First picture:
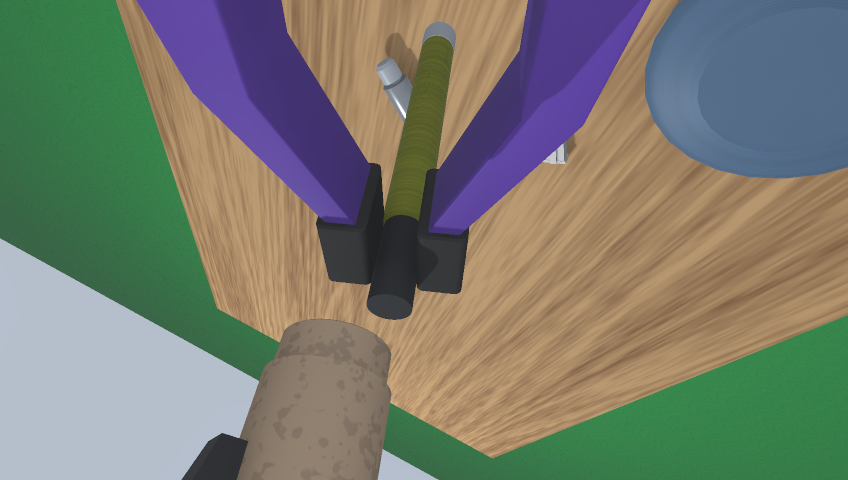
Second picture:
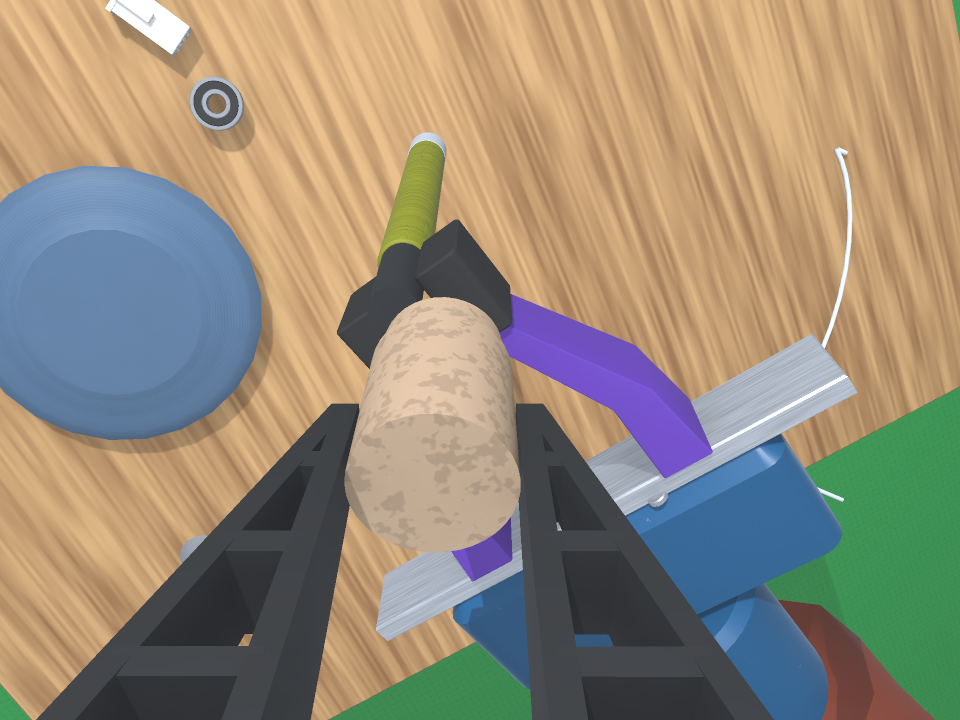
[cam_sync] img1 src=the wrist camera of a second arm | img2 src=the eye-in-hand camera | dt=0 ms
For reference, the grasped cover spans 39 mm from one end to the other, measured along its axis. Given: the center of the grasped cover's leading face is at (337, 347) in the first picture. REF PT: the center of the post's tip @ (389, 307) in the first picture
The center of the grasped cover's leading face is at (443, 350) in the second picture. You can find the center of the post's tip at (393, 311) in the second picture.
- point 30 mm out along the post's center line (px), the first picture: (364, 441)
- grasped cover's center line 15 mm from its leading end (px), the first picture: (318, 422)
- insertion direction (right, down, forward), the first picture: [0.11, -0.76, 0.64]
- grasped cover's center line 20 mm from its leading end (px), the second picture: (438, 411)
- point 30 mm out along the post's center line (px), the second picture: (376, 391)
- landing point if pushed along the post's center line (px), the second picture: (446, 315)
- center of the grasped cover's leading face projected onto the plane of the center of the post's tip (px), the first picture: (352, 286)

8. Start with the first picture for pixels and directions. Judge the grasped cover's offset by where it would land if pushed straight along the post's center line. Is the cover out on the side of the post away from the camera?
No

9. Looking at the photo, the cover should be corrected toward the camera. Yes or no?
No

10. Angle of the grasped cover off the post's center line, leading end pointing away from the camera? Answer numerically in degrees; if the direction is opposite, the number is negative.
0.0

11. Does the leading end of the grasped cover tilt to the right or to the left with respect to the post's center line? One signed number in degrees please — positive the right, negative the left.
0.0
